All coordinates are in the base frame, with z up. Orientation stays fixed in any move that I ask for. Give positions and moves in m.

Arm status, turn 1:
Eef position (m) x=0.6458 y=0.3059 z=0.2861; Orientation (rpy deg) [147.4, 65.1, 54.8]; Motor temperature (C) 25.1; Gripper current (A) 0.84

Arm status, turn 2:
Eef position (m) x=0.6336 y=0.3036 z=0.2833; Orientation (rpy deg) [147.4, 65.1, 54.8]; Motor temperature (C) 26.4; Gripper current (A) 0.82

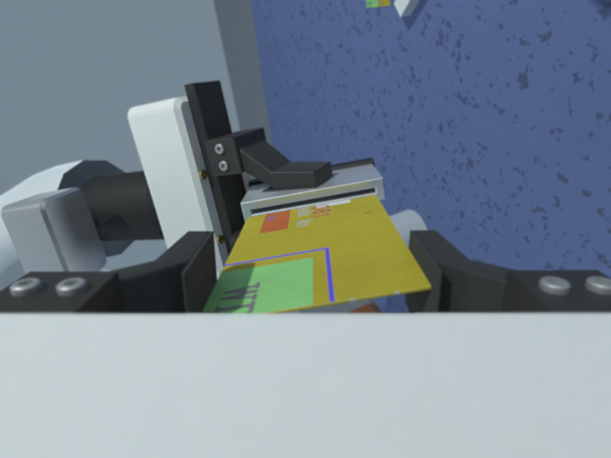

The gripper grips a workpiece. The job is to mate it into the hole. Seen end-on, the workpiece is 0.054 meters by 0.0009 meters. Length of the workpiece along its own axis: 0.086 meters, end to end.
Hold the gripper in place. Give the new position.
x=0.6336 y=0.3036 z=0.2833
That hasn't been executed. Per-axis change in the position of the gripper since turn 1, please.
x=-0.0122 y=-0.0023 z=-0.0028
